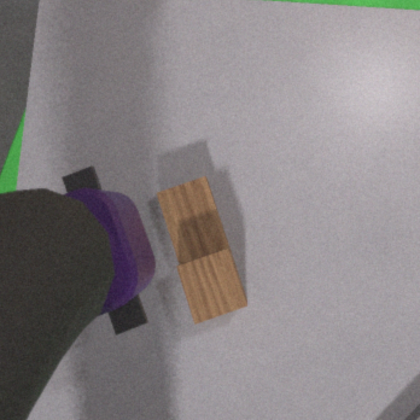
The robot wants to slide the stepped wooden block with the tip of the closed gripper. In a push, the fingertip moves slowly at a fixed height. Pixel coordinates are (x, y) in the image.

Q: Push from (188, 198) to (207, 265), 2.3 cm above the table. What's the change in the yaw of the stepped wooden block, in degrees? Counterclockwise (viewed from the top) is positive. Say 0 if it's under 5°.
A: 0
